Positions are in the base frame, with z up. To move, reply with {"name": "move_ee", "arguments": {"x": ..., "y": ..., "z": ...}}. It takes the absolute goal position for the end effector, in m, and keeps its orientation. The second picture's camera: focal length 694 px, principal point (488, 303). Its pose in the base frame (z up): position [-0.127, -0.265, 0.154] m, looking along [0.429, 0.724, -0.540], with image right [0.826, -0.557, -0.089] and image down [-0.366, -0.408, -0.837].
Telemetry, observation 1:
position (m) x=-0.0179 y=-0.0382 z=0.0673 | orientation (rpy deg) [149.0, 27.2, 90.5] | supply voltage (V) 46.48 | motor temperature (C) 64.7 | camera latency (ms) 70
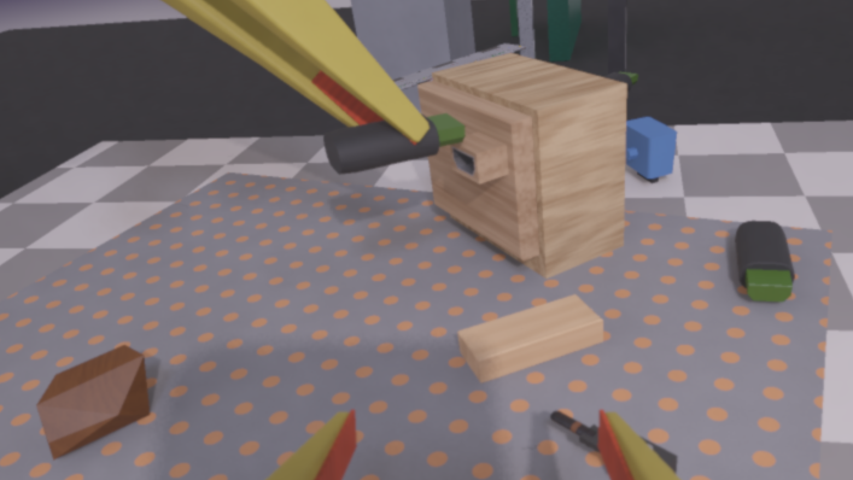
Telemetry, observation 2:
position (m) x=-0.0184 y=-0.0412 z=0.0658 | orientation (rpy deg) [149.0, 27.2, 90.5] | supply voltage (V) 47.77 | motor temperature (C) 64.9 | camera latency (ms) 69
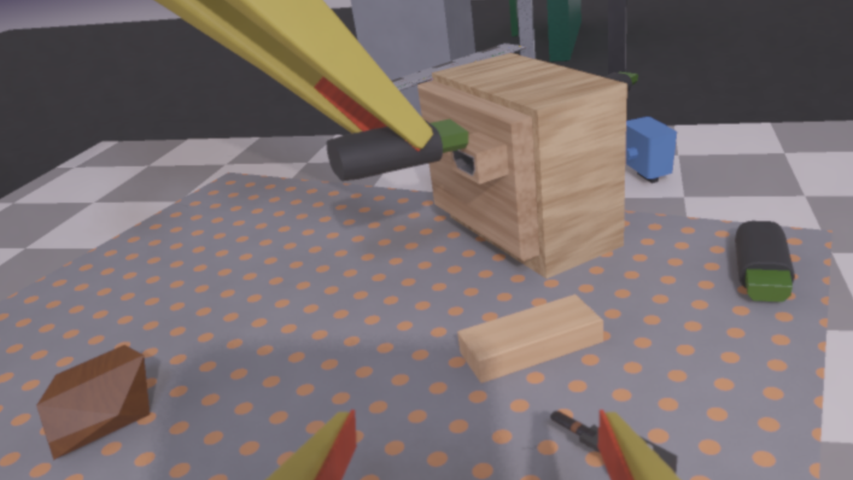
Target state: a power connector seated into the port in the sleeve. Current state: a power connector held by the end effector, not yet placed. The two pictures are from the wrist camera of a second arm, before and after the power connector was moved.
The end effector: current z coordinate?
0.0658
